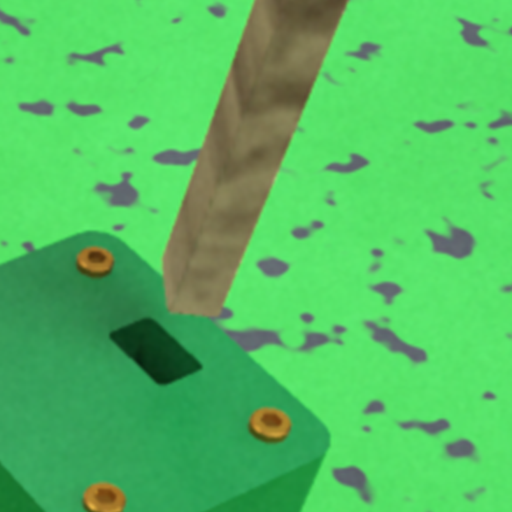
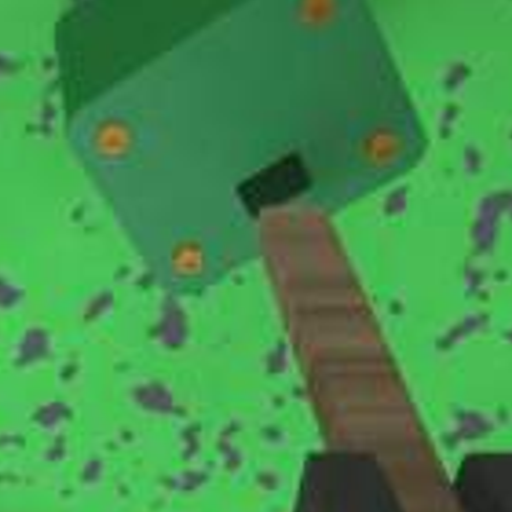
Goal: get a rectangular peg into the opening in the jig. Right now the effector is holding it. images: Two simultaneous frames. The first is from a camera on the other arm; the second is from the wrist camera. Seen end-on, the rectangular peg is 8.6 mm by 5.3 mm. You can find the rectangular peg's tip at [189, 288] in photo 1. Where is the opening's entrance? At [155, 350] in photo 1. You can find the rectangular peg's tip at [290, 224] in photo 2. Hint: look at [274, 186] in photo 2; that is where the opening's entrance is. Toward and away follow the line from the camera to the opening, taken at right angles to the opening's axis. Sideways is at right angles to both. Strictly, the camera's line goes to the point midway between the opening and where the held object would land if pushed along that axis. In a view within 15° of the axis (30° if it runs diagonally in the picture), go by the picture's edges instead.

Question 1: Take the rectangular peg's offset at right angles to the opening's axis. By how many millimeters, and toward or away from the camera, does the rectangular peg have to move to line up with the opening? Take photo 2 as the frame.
1.9 mm toward the camera.

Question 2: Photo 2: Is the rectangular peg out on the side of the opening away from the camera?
Yes

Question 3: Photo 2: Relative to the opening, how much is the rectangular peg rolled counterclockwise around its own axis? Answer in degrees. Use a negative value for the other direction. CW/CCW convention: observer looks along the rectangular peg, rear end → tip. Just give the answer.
-34

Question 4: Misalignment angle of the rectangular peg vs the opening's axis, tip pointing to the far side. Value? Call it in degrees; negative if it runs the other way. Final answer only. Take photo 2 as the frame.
-3

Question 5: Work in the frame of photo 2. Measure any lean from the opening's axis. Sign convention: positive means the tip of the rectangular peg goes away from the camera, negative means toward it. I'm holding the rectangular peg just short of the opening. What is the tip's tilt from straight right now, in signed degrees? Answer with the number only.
-3

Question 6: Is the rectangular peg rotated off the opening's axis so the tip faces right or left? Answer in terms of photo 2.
right

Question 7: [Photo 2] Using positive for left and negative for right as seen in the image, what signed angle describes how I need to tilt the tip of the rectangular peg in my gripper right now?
2°
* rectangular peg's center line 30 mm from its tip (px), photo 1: [287, 33]
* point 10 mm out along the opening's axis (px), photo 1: [176, 279]
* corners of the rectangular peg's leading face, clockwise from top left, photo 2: [260, 205], [327, 205], [319, 242], [254, 242]
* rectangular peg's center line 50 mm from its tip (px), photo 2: [387, 470]
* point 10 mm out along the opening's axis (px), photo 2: [289, 217]
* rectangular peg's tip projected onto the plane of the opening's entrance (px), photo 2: [278, 198]
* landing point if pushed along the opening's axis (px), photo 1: [171, 346]
